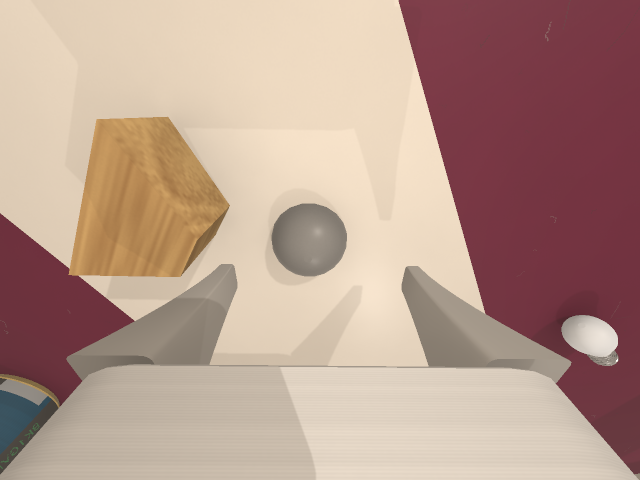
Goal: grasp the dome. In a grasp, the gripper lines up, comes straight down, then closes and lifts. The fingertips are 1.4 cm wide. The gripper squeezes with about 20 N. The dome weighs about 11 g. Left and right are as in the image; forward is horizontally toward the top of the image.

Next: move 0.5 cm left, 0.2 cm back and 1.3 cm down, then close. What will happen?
It slips out of the fingers as they lift.
